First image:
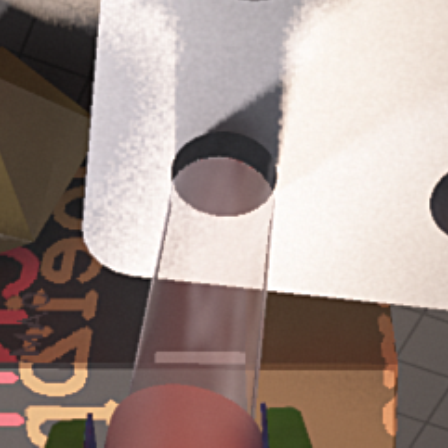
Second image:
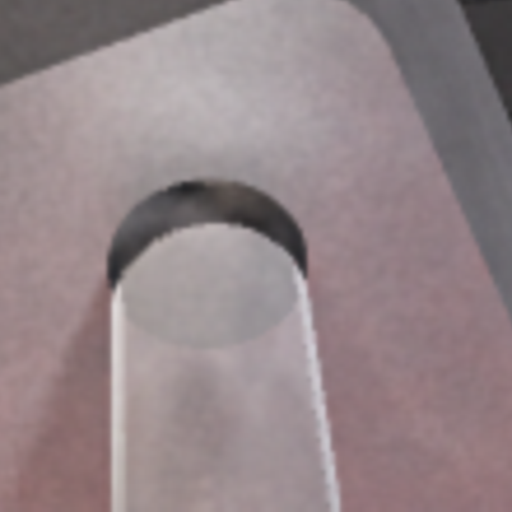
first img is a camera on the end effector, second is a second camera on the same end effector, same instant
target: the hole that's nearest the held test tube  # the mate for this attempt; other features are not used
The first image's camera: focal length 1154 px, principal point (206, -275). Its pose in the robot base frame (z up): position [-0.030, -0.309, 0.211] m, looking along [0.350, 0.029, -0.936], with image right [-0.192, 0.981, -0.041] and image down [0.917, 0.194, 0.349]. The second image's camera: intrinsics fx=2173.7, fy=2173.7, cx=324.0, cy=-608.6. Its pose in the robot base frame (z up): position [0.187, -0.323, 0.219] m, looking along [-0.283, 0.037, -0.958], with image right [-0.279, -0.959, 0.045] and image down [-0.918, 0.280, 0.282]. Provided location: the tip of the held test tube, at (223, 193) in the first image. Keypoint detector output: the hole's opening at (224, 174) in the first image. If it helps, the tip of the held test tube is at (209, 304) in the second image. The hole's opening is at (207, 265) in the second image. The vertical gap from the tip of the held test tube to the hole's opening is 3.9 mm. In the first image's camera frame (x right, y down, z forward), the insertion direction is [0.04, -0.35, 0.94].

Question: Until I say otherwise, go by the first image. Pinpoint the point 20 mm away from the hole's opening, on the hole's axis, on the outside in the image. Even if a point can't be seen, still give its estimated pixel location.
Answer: (219, 290)

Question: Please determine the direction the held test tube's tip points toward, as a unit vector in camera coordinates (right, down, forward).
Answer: [0.13, -0.38, 0.91]

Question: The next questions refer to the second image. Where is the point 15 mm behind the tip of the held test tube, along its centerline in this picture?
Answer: (221, 444)

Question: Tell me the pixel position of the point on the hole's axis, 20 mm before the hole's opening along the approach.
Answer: (205, 469)

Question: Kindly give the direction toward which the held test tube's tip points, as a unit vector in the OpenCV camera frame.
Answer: [-0.10, -0.21, 0.97]

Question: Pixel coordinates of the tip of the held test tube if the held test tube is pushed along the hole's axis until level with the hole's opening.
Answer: (209, 268)

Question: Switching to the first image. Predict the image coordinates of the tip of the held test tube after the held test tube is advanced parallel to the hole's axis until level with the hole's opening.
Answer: (224, 173)

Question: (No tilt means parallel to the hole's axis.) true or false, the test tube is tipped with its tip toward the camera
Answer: true

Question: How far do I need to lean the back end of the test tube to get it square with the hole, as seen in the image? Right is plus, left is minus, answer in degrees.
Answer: 5°
